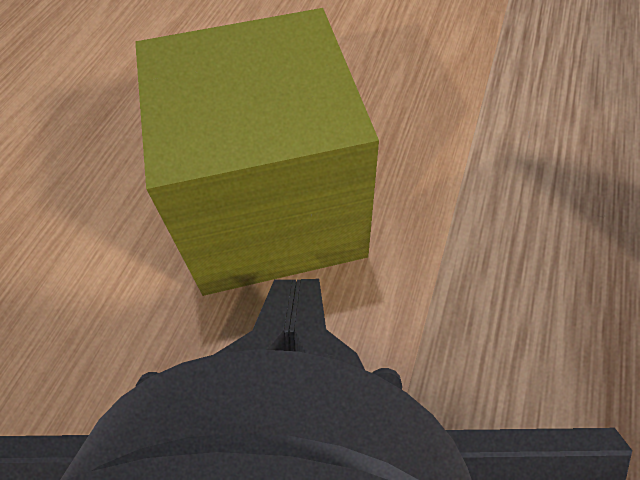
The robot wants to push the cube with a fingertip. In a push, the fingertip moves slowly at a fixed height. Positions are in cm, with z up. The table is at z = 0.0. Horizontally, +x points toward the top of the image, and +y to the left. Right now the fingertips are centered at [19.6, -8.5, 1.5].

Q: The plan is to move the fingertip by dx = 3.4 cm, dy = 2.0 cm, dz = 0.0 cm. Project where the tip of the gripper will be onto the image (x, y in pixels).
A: [236, 214]

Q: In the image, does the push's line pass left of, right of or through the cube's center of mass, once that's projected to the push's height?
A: Left of it

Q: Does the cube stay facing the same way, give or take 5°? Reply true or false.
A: false

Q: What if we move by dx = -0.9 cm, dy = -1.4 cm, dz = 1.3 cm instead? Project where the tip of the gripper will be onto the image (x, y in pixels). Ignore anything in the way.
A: [351, 326]

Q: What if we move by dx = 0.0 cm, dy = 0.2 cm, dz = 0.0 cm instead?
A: [290, 314]

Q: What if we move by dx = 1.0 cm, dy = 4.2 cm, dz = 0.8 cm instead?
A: [143, 271]

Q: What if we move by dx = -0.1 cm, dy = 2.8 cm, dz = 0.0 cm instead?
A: [195, 319]

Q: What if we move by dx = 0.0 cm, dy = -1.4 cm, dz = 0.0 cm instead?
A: [350, 313]
